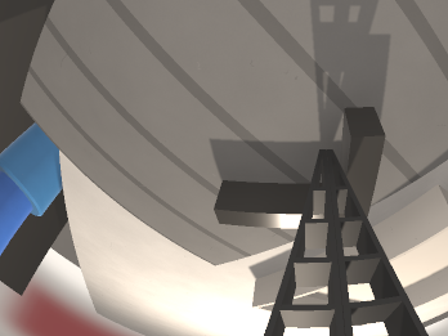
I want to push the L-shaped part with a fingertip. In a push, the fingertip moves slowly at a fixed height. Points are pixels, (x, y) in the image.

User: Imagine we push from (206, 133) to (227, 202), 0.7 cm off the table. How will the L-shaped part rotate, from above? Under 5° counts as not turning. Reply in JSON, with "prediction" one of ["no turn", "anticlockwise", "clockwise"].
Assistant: {"prediction": "anticlockwise"}
